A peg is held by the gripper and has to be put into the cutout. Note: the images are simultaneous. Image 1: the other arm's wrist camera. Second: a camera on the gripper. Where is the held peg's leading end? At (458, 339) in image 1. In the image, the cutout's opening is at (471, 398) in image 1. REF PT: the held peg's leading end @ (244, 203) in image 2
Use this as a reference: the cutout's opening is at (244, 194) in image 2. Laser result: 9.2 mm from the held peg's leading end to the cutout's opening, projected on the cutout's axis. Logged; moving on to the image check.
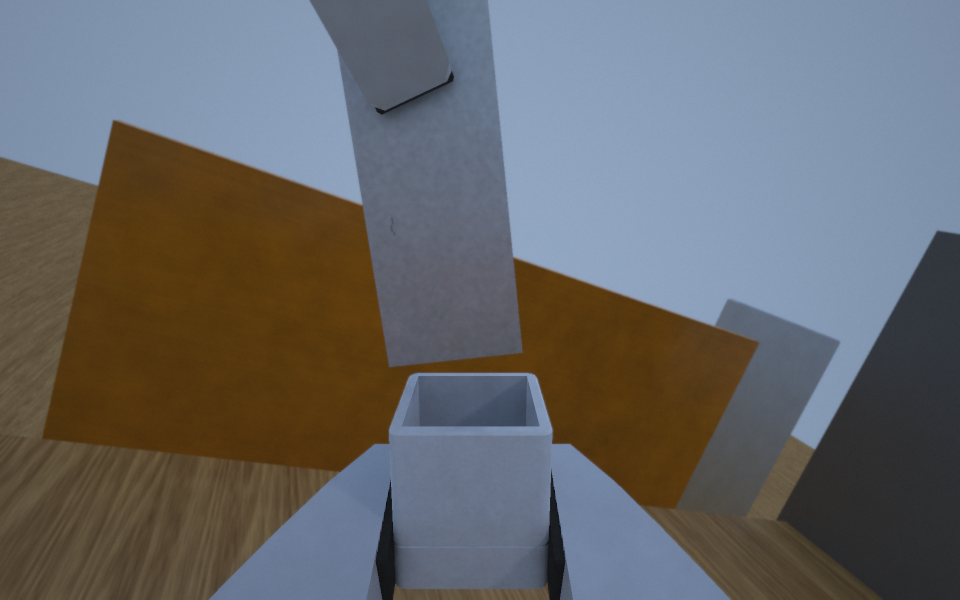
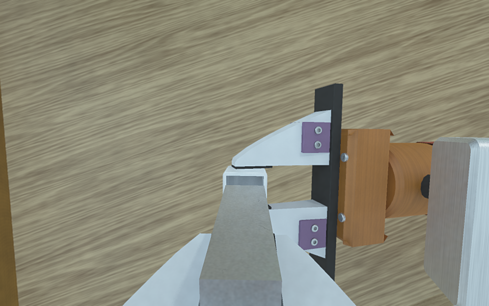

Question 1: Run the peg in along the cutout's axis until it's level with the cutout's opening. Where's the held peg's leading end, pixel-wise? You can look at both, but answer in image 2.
(245, 198)
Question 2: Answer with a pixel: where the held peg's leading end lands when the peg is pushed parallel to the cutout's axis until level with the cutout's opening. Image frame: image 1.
(459, 398)
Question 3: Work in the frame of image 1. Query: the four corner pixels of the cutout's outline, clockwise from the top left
(418, 375), (526, 375), (539, 426), (401, 426)
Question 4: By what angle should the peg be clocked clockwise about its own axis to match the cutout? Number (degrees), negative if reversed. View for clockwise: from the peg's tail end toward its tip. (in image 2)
0
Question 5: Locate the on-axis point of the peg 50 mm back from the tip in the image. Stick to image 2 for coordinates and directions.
(241, 279)
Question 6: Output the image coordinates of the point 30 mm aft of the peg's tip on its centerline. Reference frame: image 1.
(430, 123)
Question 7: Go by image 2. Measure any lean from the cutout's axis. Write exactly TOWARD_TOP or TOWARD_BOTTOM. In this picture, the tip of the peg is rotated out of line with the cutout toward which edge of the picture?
TOWARD_TOP
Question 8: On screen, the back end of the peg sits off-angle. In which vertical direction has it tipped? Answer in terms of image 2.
Down
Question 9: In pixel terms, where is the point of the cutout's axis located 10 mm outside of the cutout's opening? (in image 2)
(244, 199)
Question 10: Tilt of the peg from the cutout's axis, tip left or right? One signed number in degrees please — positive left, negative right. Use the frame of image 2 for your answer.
0
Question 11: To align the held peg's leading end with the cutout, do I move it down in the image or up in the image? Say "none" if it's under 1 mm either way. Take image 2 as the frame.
Up
